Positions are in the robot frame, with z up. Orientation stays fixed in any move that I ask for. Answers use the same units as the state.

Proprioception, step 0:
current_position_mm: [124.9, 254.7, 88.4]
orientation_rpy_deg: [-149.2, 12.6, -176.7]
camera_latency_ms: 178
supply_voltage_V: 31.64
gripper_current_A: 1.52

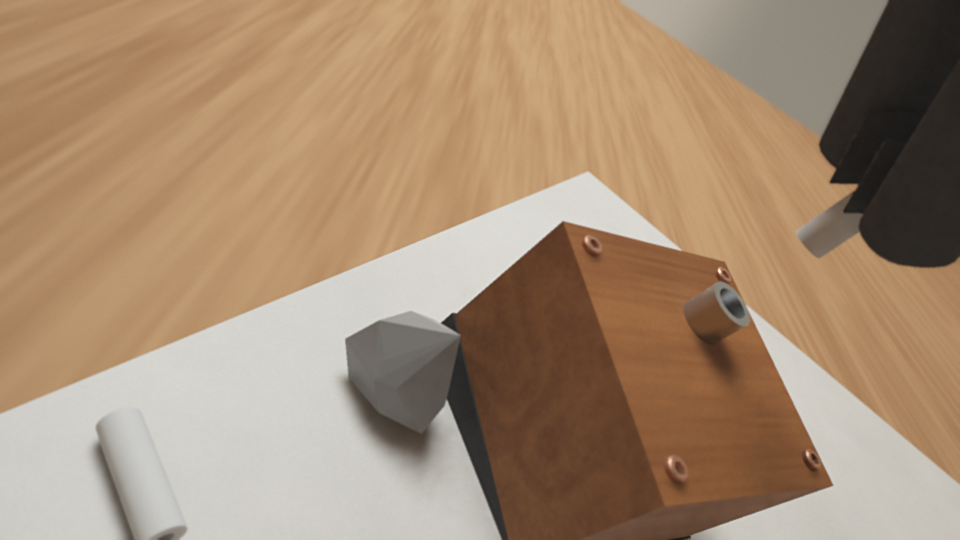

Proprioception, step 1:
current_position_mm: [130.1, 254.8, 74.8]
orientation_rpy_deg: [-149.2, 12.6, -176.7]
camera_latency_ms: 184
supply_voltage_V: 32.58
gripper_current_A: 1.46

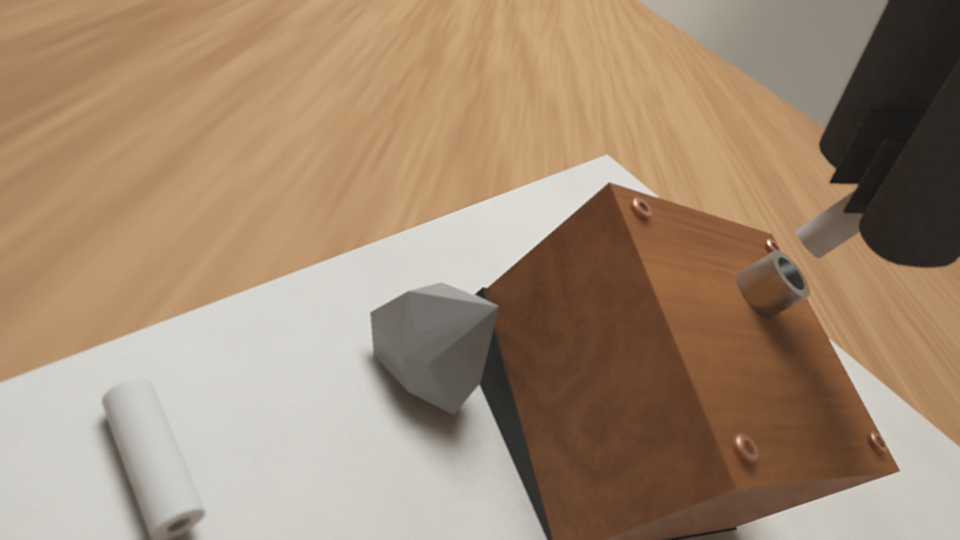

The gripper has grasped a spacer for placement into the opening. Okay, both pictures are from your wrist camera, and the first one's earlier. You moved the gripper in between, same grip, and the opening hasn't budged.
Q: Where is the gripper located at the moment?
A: [130.1, 254.8, 74.8]
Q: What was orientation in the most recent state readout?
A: [-149.2, 12.6, -176.7]
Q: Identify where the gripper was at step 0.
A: [124.9, 254.7, 88.4]
